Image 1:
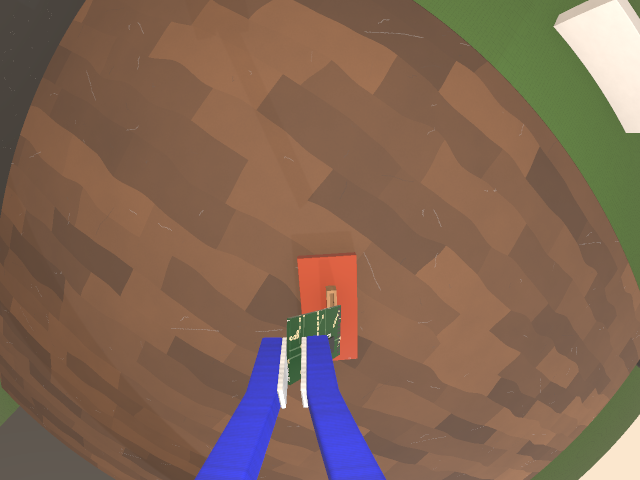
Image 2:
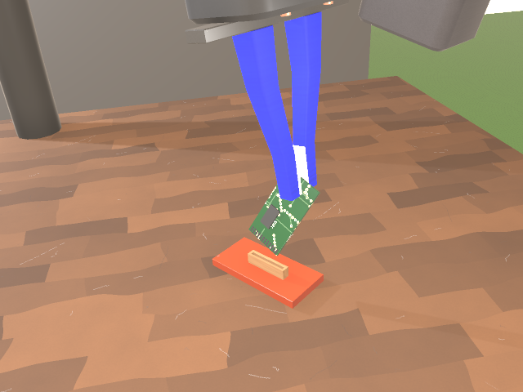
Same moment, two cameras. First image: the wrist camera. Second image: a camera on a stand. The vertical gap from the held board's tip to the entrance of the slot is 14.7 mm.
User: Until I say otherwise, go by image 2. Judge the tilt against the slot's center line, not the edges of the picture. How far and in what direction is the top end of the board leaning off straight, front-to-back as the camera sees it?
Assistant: 7° away from the camera
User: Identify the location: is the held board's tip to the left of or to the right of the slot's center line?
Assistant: left
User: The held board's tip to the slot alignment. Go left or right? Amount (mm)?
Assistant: right, 2.2 mm
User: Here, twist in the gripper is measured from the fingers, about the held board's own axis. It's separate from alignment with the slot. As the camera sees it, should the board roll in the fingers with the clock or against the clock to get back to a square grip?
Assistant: against the clock
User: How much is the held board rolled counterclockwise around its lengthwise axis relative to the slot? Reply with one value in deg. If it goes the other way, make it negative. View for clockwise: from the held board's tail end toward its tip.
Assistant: 0
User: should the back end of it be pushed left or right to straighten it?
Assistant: left
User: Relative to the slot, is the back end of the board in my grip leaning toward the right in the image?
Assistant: Yes
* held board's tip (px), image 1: (339, 330)
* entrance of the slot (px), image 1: (332, 315)
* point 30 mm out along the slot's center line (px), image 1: (336, 346)
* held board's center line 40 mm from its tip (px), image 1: (299, 348)
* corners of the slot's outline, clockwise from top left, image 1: (329, 293), (333, 293), (335, 335), (331, 335)
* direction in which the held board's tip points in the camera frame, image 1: [0.45, 0.10, 0.89]
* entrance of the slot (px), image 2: (267, 260)
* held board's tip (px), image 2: (262, 242)
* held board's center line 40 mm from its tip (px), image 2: (296, 190)
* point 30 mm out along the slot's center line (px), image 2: (265, 220)
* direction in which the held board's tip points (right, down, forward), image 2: [-0.50, 0.80, 0.33]
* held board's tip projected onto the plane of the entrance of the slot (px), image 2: (264, 261)
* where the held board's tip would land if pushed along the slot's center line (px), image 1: (336, 316)
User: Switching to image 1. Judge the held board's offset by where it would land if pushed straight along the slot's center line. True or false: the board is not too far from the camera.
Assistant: False
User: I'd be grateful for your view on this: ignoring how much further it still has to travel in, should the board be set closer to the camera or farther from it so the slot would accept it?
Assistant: closer
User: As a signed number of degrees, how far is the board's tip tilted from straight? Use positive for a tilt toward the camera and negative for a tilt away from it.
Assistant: -24°
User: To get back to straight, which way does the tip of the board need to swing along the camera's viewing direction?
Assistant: Toward the camera
